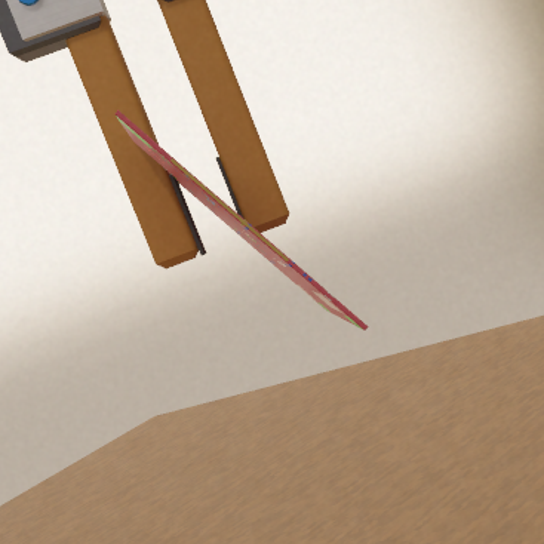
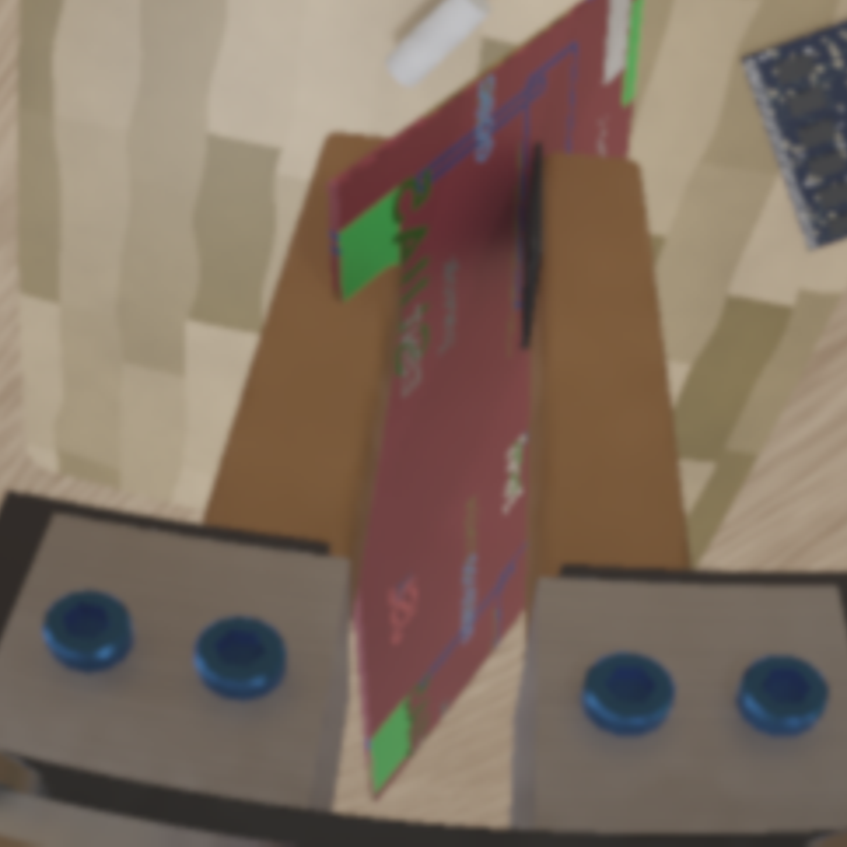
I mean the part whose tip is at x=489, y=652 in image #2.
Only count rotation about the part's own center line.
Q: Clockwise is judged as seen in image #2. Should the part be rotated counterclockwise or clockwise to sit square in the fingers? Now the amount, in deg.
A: counterclockwise, 28°

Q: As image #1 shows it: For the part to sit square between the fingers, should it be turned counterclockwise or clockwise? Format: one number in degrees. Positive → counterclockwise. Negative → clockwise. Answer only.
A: -28

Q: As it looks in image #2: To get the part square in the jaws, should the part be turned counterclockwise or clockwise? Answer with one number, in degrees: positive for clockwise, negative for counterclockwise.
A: -28
